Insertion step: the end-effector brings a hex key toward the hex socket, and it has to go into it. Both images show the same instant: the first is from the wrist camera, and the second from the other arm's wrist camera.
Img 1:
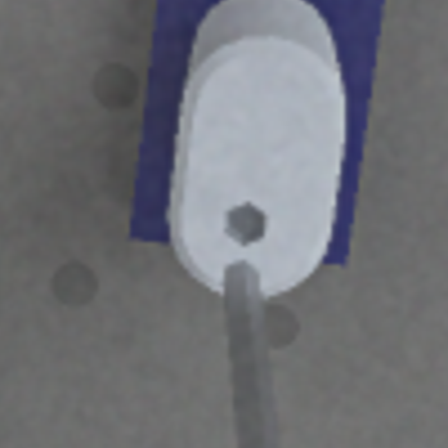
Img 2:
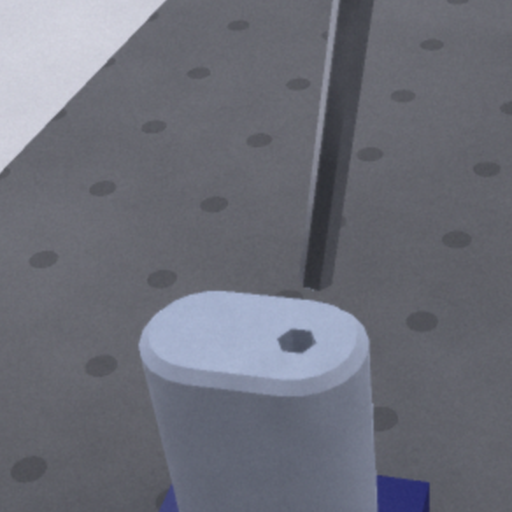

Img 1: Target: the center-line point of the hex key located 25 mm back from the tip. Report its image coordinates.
[255, 417]

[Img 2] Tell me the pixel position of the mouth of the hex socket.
[296, 340]

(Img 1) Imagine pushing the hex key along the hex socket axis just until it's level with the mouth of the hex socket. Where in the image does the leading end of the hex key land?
[241, 251]

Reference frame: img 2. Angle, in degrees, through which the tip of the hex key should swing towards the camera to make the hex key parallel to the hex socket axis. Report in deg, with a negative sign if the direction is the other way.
-1

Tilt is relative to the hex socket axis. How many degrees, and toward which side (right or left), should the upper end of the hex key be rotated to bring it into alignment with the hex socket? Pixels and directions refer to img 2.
11° to the left

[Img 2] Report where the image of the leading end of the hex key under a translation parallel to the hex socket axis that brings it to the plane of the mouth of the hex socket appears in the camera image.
[320, 344]

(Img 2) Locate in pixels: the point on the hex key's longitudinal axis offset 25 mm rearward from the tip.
[347, 40]

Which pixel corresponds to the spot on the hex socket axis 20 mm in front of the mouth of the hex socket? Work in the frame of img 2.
[277, 176]

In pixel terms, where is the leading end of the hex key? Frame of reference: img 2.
[315, 282]

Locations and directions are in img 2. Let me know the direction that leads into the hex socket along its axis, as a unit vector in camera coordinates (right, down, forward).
[0.05, 0.70, 0.72]

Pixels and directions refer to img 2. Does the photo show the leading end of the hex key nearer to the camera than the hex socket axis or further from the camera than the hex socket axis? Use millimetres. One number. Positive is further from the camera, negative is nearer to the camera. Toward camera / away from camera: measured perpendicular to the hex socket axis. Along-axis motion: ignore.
-0.9

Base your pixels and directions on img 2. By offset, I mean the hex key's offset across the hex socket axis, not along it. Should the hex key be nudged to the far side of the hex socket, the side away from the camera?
Yes

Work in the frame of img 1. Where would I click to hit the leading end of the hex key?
[240, 275]

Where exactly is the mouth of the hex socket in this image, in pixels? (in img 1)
[245, 224]

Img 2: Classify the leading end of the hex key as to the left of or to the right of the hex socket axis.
right

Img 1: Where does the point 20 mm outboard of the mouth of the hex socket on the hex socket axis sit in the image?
[244, 284]

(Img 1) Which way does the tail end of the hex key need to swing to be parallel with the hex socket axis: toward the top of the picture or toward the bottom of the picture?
up

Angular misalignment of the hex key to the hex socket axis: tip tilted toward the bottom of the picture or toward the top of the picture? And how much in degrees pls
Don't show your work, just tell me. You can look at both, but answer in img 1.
up, 10°
